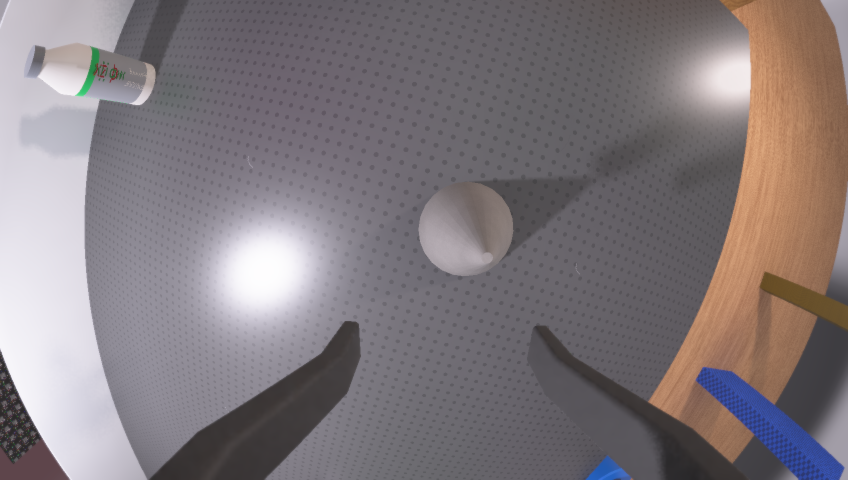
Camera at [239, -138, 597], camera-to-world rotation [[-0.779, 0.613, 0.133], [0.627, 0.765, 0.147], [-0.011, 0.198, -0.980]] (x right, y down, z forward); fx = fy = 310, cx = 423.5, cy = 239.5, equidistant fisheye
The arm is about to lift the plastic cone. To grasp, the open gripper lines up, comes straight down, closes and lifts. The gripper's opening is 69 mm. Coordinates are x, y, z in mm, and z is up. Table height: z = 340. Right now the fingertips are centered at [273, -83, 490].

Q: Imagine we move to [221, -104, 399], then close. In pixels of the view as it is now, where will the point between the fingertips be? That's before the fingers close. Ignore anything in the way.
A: [482, 202]

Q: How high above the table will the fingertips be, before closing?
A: 59 mm

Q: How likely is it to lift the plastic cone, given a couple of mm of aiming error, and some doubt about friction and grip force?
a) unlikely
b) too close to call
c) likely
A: a

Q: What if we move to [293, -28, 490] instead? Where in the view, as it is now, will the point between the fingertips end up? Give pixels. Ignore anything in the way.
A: [480, 438]

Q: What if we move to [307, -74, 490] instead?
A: [396, 399]

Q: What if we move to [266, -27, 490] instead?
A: [529, 411]

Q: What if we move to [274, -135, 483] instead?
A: [361, 243]

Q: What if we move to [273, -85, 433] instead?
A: [438, 290]

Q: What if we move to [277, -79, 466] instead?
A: [440, 330]

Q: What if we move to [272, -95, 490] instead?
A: [430, 324]

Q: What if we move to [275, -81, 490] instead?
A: [446, 351]
